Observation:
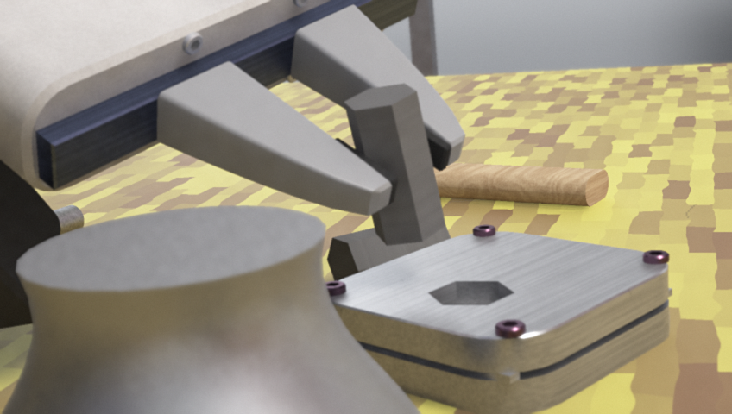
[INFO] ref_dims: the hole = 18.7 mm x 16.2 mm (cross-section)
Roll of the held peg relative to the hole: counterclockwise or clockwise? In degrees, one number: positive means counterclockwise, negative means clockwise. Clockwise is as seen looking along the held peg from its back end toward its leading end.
0
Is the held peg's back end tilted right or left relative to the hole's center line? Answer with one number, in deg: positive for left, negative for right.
+8
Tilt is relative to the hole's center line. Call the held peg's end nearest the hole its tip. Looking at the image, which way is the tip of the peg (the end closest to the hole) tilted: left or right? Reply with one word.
right
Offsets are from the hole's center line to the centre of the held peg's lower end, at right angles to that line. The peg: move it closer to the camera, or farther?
Closer
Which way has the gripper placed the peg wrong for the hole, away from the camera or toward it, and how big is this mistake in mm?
Away from the camera, 11 mm.
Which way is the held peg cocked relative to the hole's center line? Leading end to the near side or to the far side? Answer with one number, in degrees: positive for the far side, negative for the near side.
+9
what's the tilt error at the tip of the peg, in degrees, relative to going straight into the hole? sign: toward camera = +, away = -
-9°
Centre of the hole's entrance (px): (470, 292)
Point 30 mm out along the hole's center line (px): (462, 154)
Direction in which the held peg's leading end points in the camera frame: [0.22, 0.90, 0.37]
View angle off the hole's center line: 72 deg
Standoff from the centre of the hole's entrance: 0.012 m
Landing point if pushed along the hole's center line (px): (414, 280)
